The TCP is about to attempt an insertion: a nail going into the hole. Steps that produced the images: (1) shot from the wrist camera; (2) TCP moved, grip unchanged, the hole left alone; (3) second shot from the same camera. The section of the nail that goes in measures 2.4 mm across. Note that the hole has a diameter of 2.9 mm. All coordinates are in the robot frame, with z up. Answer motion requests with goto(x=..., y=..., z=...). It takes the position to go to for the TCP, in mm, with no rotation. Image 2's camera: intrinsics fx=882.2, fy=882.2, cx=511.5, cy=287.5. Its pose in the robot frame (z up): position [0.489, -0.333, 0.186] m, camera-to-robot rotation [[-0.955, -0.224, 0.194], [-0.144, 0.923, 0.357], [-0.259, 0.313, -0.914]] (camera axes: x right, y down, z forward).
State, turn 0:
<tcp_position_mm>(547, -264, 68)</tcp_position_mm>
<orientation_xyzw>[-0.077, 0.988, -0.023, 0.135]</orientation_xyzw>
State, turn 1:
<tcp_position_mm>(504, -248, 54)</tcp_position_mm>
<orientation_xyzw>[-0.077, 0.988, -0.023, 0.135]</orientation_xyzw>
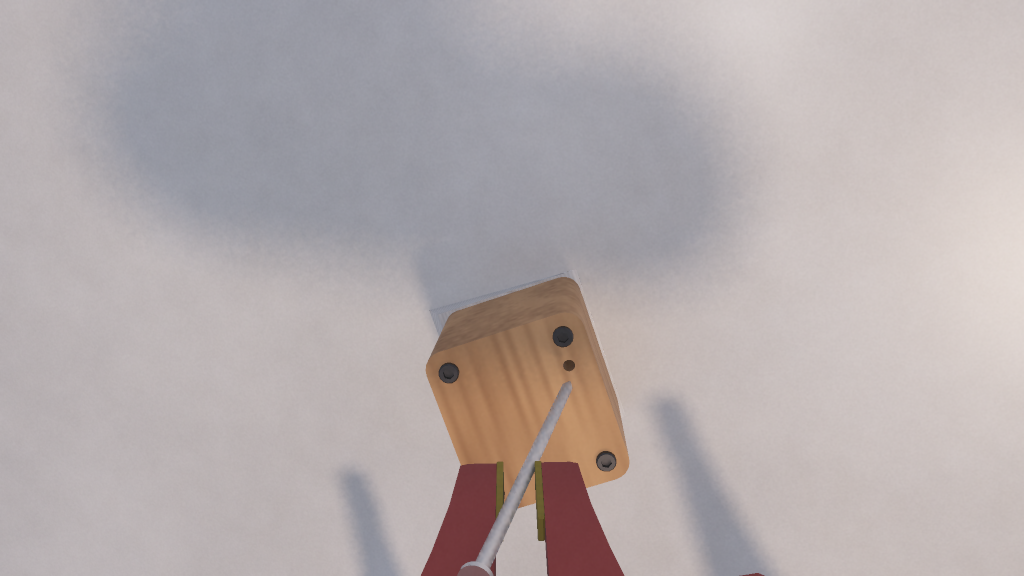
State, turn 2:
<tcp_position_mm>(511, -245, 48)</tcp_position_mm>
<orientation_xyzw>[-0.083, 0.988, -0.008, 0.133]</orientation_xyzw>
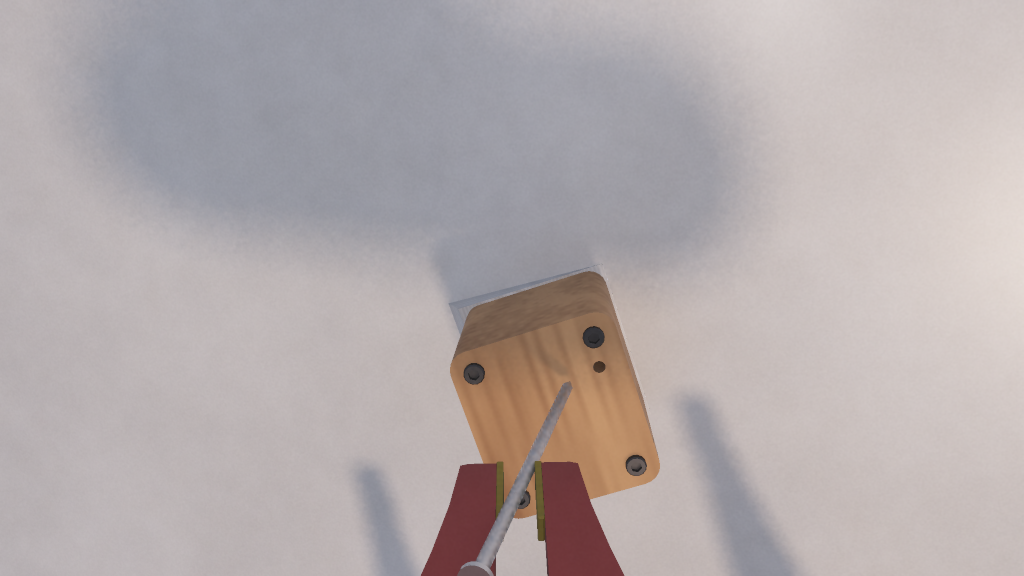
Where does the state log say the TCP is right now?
(511, -245, 48)
